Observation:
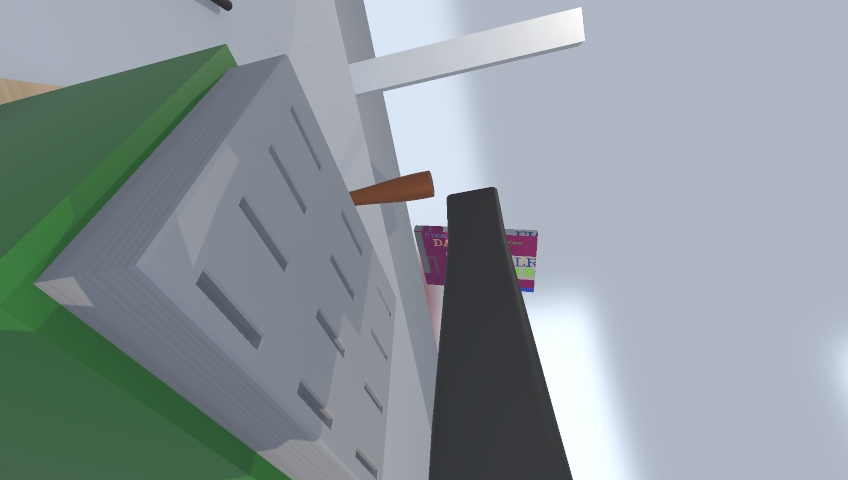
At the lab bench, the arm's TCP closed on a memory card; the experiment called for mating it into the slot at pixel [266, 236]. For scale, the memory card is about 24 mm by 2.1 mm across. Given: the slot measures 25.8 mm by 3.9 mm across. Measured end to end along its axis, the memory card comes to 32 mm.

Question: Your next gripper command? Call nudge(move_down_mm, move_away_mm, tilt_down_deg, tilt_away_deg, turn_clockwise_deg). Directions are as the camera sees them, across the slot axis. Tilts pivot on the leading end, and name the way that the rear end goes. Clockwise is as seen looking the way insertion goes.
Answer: nudge(-12.9, -11.9, -12, 5, 4)
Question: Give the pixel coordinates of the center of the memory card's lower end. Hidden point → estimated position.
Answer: (421, 256)
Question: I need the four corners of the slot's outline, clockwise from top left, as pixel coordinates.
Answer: (245, 195), (289, 262), (286, 272), (240, 205)
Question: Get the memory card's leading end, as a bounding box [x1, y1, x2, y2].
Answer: [413, 225, 427, 284]
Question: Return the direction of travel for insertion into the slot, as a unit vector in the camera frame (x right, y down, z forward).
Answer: [-0.97, 0.16, 0.17]
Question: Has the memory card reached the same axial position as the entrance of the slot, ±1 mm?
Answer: No
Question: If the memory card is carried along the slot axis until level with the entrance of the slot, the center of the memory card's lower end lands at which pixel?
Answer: (295, 276)
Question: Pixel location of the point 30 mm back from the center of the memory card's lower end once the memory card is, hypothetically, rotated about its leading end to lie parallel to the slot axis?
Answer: (526, 239)
